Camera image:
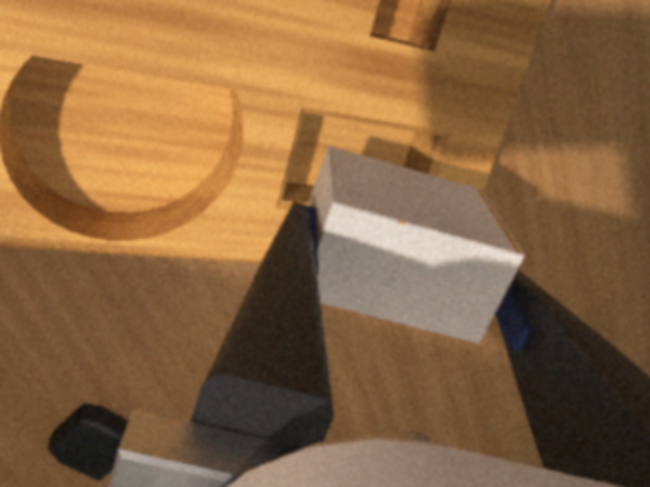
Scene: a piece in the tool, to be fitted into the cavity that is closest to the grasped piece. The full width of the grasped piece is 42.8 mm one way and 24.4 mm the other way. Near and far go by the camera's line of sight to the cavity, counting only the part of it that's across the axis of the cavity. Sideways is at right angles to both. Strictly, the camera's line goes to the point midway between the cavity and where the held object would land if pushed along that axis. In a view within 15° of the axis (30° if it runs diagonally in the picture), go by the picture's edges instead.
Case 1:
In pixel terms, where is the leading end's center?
(390, 207)

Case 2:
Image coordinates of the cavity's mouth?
(366, 169)

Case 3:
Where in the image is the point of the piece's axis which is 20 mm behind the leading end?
(401, 247)

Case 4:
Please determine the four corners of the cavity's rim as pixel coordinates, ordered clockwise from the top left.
(306, 114), (444, 137), (418, 217), (283, 203)

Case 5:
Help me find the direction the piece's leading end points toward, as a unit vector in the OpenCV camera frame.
[0.00, -0.35, 0.94]

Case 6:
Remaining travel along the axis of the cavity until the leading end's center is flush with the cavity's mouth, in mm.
18.8 mm

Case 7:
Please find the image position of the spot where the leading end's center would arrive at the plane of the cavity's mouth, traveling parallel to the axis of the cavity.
(363, 179)

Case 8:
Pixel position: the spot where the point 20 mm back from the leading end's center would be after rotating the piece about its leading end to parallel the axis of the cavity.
(426, 244)

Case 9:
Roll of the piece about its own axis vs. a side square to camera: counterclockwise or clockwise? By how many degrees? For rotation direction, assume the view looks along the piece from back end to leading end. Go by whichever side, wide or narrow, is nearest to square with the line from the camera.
34° clockwise

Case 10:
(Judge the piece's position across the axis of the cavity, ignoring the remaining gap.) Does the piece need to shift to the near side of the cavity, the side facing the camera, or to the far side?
near

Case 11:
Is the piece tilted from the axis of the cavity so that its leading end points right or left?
Right

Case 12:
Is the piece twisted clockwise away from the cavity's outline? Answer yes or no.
Yes

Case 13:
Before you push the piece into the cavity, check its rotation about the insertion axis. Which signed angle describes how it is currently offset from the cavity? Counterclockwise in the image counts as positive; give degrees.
-2°

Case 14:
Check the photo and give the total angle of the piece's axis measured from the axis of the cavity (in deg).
17
